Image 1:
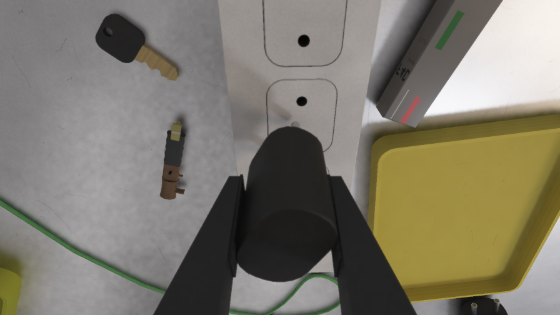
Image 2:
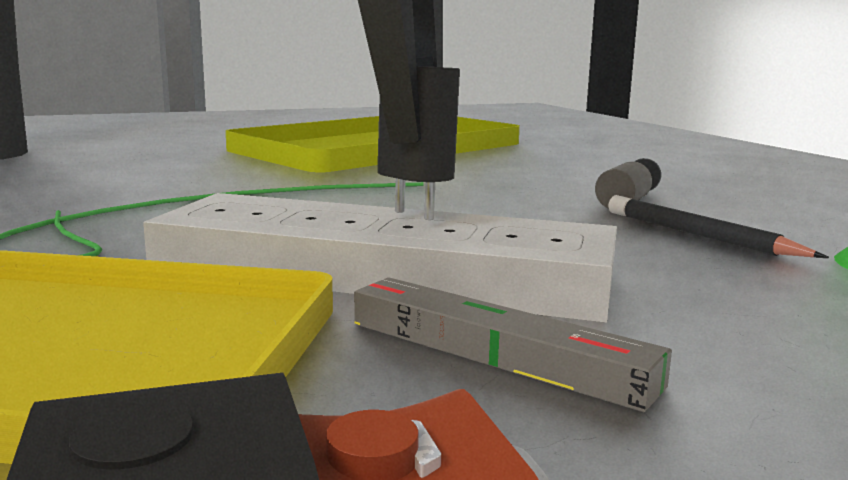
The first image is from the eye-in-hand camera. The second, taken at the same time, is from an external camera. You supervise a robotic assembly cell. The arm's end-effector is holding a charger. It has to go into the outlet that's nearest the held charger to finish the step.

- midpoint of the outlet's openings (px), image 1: (301, 119)
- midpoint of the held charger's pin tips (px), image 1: (285, 139)
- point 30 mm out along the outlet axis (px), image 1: (307, 155)
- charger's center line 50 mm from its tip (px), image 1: (285, 214)
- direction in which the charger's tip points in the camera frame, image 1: [0.00, -0.57, 0.82]
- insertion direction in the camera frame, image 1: [-0.05, -0.58, 0.81]
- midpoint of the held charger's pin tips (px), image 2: (413, 215)
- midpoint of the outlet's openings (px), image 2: (428, 228)
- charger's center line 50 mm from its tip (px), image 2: (418, 102)
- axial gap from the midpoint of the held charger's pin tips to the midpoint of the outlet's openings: 3 mm
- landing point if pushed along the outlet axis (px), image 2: (413, 222)
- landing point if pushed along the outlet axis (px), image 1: (284, 136)
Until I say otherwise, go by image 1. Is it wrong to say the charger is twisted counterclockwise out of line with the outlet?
Yes
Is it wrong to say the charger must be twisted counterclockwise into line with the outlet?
No
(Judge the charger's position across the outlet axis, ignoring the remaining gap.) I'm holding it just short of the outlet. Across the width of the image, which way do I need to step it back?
To the right.
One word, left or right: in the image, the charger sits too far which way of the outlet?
left
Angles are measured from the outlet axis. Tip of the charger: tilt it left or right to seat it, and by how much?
Left by 3°
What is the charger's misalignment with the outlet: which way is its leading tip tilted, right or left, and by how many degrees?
Right, 3 degrees
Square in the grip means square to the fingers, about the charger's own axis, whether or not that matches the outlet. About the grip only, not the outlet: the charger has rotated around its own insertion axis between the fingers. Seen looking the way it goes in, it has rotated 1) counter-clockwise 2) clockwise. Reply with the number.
2
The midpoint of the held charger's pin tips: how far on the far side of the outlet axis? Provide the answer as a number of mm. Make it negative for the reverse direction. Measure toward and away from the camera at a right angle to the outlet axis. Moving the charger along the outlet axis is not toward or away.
8
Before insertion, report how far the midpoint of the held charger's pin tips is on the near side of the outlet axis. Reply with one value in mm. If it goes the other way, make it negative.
-8
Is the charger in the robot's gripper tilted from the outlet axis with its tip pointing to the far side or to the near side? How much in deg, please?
far side, 1 degree
